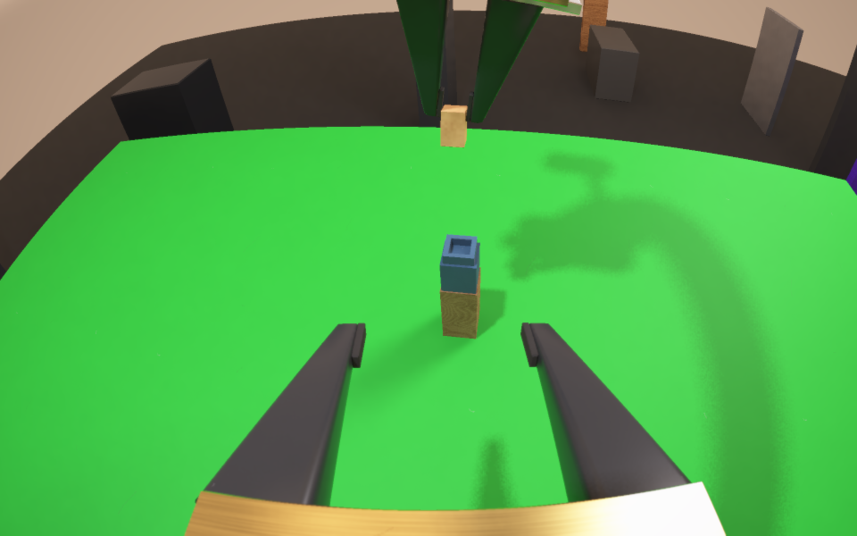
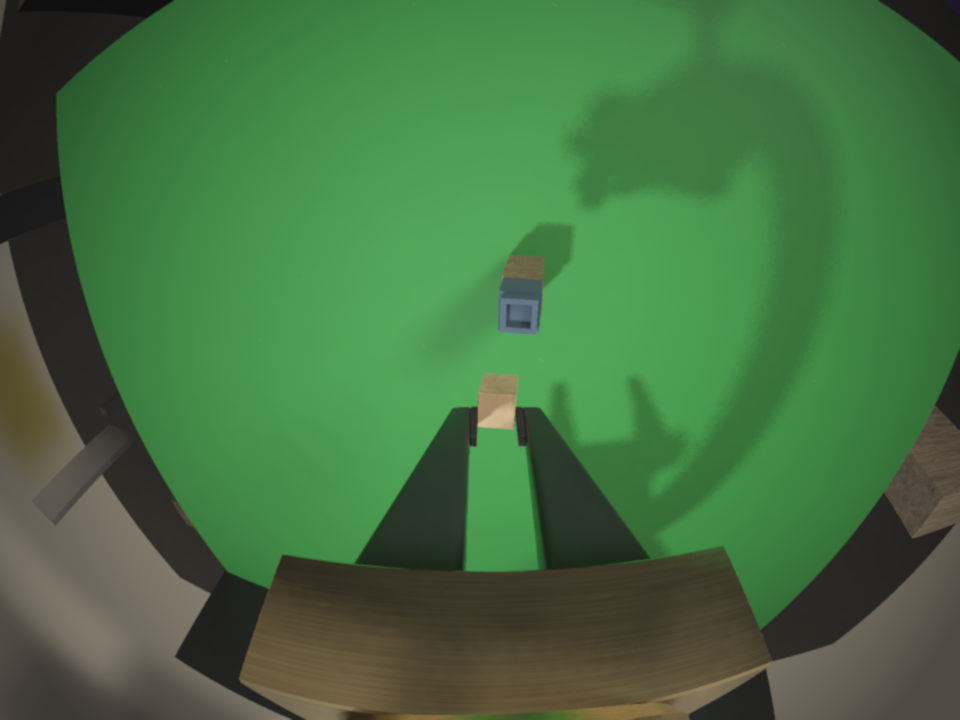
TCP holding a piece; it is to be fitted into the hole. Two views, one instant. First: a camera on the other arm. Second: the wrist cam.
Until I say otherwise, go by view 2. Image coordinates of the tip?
[500, 389]
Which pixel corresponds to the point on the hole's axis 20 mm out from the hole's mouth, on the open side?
[516, 330]
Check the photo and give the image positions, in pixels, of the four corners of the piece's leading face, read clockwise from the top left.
[484, 372], [518, 375], [516, 405], [483, 403]
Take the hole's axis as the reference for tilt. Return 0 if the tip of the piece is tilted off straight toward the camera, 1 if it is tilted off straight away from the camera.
1
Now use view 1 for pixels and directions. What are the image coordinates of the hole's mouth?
[460, 246]
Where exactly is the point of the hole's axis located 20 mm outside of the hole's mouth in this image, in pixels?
[459, 225]
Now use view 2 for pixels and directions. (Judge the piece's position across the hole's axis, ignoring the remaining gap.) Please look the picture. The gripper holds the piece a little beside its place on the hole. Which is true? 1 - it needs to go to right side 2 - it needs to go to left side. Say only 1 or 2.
1
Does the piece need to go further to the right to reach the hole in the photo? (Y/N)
Y
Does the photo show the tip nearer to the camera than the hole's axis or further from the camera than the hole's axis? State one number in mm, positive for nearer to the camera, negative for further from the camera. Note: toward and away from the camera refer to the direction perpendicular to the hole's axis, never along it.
1.9
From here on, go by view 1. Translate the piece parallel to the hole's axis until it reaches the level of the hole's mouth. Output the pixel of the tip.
[457, 243]
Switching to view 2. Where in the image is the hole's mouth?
[518, 316]
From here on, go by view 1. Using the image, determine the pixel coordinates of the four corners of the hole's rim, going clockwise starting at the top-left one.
[451, 238], [471, 239], [469, 254], [448, 252]
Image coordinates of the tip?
[453, 143]
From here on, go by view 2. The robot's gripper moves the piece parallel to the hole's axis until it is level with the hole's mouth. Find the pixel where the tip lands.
[515, 313]
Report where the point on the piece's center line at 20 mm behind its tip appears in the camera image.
[496, 409]
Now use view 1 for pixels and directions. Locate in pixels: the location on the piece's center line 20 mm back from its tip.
[454, 111]
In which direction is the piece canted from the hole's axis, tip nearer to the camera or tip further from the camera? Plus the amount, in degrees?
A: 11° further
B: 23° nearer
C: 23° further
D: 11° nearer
D
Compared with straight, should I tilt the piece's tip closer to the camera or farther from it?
Farther from the camera.
